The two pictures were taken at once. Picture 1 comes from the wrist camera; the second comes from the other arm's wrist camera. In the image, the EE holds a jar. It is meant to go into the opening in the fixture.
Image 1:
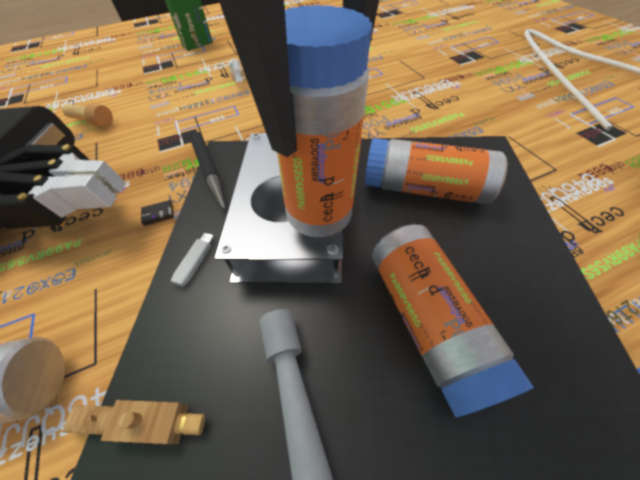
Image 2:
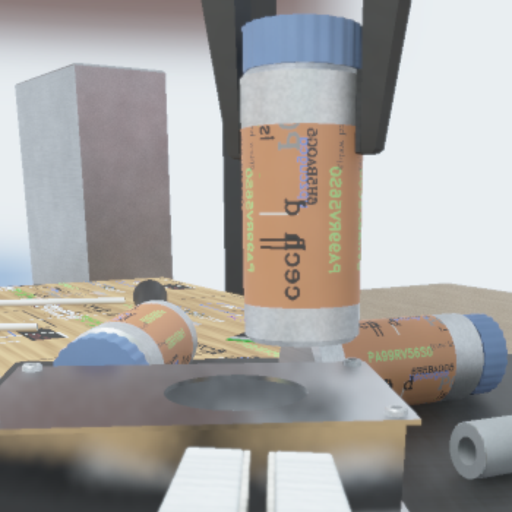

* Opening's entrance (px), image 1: [282, 197]
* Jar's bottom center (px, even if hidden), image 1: [319, 213]
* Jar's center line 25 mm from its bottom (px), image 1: [318, 180]
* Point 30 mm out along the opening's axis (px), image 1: [275, 160]
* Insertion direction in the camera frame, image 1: [0.04, 0.58, 0.81]
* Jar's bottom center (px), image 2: [301, 339]
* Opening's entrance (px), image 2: [236, 391]
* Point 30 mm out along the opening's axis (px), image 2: [234, 290]
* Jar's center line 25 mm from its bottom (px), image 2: [302, 261]
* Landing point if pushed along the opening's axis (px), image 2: [301, 371]
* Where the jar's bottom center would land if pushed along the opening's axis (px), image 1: [319, 224]

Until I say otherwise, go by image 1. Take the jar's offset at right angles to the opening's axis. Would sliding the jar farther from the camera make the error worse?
No

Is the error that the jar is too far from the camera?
No

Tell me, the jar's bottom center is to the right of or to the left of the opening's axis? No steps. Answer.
Right

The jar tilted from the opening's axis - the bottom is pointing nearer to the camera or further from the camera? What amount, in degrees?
0°

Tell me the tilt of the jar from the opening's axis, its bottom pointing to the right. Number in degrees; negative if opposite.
-2
